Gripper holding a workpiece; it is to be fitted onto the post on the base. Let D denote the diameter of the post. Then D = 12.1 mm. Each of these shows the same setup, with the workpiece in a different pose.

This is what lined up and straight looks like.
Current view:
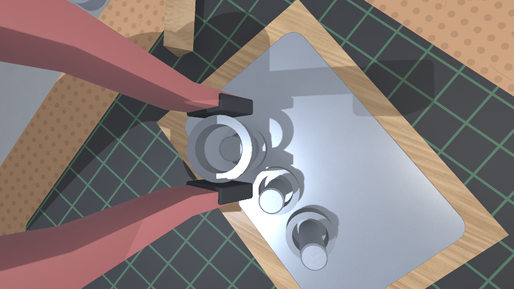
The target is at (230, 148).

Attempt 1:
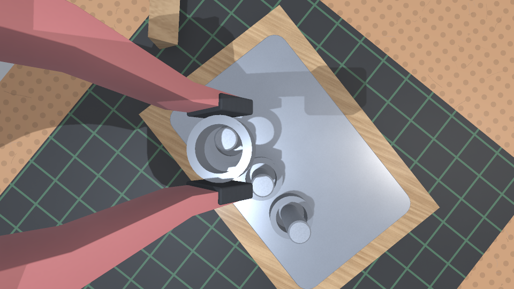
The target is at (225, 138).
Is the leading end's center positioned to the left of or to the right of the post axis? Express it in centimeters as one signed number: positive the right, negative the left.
0.22
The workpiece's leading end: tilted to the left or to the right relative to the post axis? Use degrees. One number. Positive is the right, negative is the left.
10.2
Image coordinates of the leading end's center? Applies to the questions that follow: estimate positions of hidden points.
(225, 148)

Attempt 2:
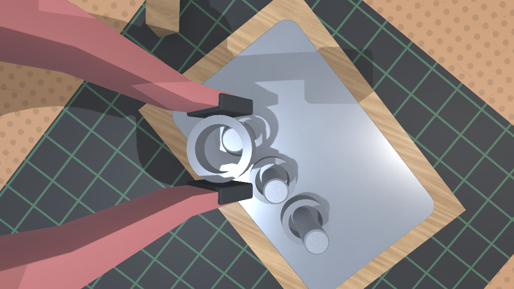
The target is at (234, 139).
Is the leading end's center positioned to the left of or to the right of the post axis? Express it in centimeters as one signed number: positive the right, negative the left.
-0.33
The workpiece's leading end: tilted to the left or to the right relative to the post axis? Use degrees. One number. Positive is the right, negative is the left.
9.4
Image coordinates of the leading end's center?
(225, 148)

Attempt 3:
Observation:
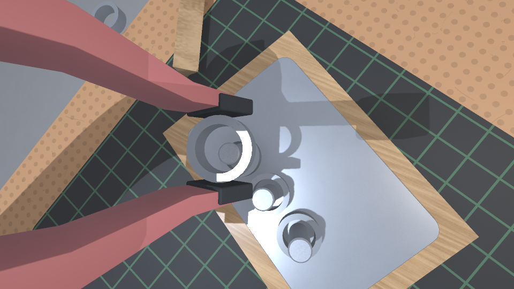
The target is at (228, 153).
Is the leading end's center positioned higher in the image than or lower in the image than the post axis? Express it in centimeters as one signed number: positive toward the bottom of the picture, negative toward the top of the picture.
-0.17
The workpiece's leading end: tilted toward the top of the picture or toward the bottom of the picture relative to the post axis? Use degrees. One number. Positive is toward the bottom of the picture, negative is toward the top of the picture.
-5.3
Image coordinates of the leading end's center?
(225, 148)

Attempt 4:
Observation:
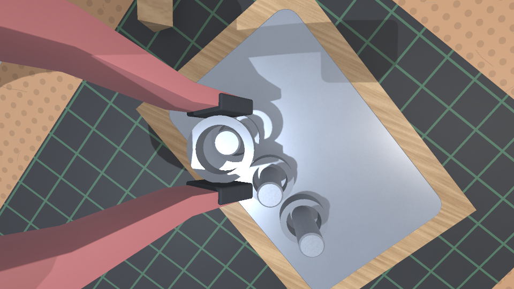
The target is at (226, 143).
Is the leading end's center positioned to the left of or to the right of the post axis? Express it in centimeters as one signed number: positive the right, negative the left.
-0.02
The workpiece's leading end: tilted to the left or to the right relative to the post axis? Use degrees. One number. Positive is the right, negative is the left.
1.6
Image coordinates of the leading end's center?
(225, 147)

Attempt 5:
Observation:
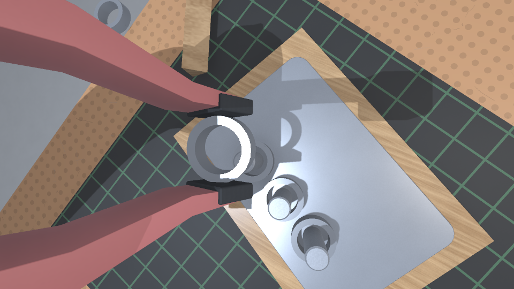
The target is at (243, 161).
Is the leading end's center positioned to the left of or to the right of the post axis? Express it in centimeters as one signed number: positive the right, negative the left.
-0.24
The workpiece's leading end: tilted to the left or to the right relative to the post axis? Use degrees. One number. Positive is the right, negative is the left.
1.9
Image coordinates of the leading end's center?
(225, 147)

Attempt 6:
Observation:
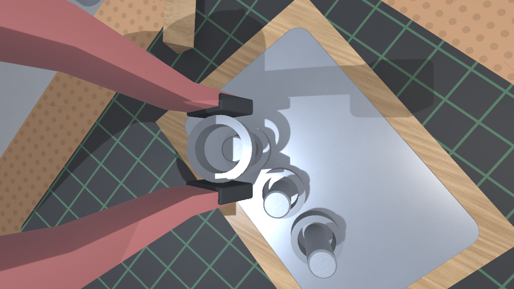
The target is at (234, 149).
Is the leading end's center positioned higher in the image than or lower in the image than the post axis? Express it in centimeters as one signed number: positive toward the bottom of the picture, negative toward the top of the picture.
-0.02
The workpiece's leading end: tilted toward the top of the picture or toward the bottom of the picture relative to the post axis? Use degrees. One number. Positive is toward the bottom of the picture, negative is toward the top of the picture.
0.2
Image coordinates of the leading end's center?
(225, 148)

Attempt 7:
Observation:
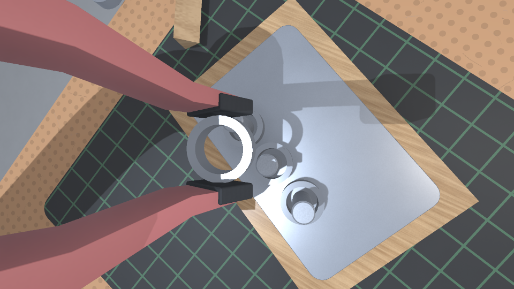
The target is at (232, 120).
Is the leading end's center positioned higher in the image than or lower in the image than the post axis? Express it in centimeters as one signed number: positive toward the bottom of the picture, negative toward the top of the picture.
1.35
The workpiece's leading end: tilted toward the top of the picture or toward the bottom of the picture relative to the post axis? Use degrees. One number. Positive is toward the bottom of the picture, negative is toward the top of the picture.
-4.5
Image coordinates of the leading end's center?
(225, 147)
